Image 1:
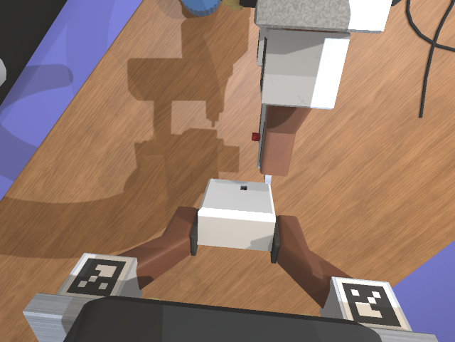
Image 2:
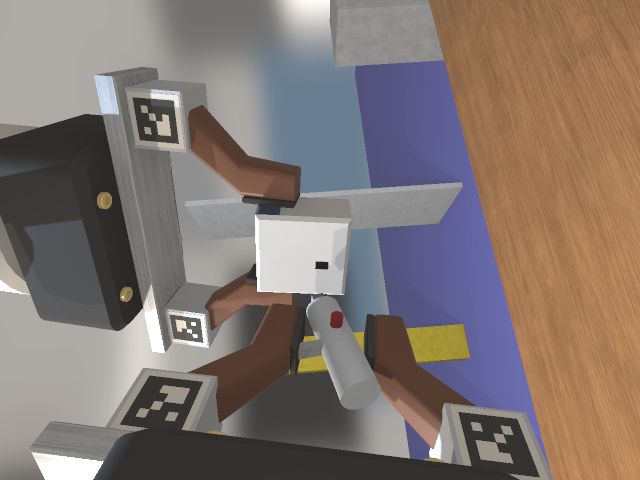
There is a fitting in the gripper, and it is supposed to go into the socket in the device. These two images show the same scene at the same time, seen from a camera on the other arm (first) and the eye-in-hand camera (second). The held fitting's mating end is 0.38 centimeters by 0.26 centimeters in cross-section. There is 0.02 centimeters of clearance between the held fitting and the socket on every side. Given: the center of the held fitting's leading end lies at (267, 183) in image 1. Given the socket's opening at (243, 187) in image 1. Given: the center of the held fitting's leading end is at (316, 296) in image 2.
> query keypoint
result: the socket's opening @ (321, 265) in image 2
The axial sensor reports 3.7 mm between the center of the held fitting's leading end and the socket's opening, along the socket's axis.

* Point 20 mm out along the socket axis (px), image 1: (247, 143)
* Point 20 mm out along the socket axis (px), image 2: (322, 304)
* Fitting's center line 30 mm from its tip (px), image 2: (348, 366)
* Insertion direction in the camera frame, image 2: [-0.01, -0.49, 0.87]
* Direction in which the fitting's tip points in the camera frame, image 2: [-0.28, -0.48, 0.83]
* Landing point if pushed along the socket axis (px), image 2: (316, 289)
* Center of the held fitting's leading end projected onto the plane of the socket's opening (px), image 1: (266, 190)

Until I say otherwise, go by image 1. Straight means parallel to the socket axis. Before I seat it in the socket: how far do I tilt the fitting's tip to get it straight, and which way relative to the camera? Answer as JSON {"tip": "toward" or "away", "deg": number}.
{"tip": "away", "deg": 15}

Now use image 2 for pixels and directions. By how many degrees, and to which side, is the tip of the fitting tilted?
15° to the left

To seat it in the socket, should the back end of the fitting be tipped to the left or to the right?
left
